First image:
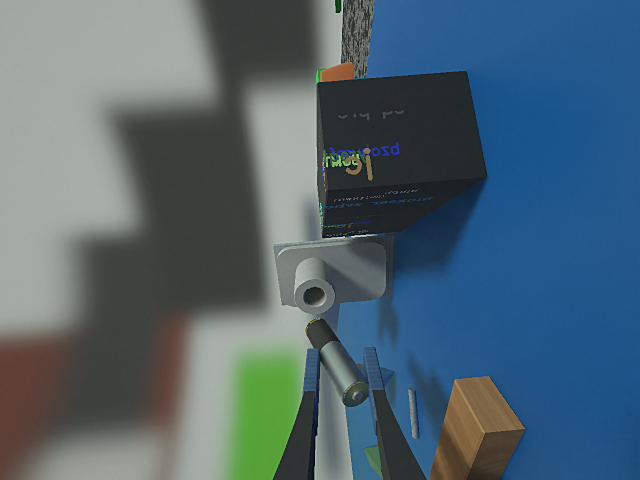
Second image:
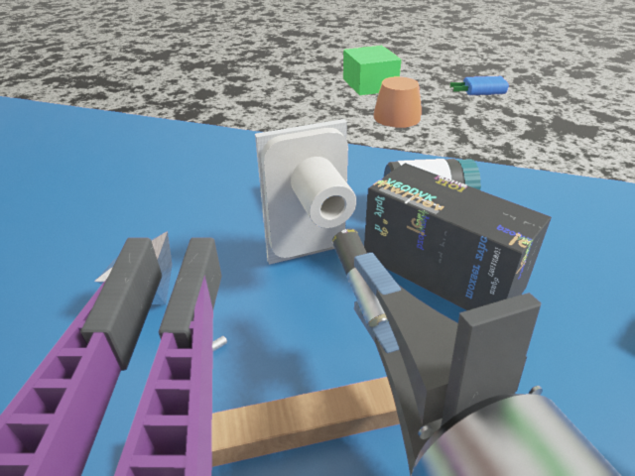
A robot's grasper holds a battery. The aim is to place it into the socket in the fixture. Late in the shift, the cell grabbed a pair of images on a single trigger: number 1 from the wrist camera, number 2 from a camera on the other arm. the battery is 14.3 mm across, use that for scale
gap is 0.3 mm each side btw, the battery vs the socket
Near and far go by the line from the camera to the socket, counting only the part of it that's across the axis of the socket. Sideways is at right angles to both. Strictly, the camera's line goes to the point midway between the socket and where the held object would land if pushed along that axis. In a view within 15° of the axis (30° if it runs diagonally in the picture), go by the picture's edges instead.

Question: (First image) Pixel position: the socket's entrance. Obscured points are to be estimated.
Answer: (314, 297)
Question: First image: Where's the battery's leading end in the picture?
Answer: (316, 328)
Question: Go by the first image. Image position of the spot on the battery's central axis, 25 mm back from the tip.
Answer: (333, 355)
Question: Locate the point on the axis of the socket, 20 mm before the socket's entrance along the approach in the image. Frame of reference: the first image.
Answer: (315, 314)
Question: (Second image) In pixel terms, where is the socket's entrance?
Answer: (333, 207)
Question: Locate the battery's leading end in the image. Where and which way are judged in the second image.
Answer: (344, 236)
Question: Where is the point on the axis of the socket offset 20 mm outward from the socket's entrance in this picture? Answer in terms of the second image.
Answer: (346, 227)
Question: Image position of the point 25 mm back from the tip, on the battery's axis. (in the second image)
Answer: (361, 276)
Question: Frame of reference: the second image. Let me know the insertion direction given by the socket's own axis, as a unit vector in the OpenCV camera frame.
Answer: [-0.34, -0.58, 0.74]
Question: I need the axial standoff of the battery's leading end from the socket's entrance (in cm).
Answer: 2.7
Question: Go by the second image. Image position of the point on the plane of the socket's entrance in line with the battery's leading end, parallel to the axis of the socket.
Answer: (325, 208)
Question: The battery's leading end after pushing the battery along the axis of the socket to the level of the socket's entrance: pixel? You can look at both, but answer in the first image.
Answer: (314, 302)
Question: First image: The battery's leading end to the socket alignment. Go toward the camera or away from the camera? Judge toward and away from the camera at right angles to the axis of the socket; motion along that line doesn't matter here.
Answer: toward
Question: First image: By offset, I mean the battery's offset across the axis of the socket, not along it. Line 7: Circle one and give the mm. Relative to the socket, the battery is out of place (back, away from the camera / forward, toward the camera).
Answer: Back, away from the camera, 5 mm
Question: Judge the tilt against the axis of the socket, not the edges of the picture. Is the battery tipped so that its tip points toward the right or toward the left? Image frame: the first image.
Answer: Its tip points toward the left.
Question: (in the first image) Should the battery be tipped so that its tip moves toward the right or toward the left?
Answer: Its tip should move toward the right.
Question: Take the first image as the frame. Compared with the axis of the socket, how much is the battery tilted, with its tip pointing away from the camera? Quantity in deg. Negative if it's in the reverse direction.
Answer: 0.9
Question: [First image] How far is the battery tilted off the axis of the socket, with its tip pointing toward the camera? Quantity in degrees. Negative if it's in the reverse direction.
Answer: -0.9
